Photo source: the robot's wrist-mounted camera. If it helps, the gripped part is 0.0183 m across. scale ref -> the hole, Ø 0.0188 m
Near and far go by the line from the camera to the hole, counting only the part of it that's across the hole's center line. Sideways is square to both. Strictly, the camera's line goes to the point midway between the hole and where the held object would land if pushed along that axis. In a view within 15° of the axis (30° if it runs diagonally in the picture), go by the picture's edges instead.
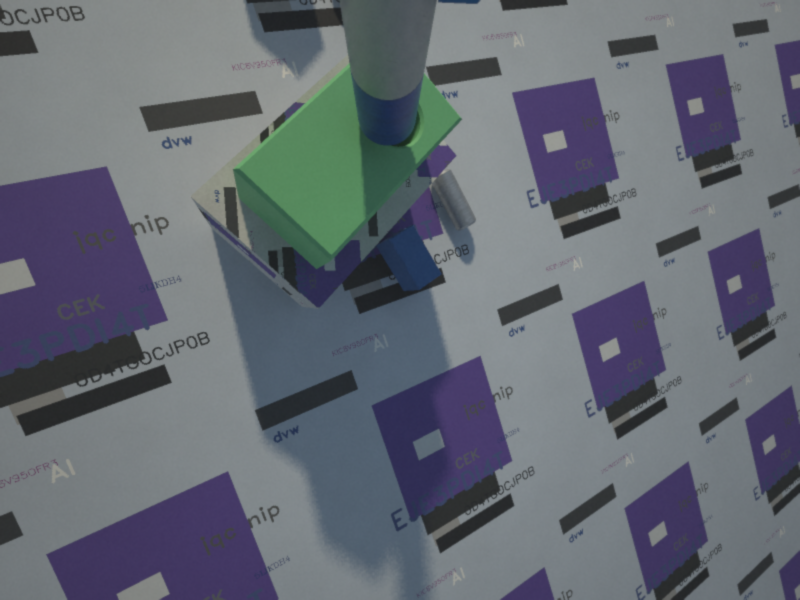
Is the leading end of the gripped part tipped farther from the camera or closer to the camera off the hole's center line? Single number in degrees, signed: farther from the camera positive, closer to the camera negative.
11
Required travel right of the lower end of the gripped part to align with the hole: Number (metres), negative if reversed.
0.0022
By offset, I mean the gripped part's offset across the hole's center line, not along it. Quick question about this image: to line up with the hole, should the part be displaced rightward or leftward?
It should be displaced rightward.
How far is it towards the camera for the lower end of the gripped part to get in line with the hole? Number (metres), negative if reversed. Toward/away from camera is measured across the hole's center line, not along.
-0.0047
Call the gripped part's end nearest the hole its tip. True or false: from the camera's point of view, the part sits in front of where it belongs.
True
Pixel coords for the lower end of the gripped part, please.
[386, 117]
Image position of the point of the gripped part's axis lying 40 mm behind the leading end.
[387, 29]
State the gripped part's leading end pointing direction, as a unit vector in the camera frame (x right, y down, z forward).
[-0.04, -0.02, 1.00]
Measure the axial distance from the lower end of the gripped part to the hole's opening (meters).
0.0042 m
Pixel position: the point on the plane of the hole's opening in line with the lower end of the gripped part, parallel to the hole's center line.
[382, 122]
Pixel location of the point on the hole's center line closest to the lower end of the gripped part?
[400, 111]
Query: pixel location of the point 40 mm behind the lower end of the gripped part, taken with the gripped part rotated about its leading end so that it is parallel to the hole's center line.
[444, 33]
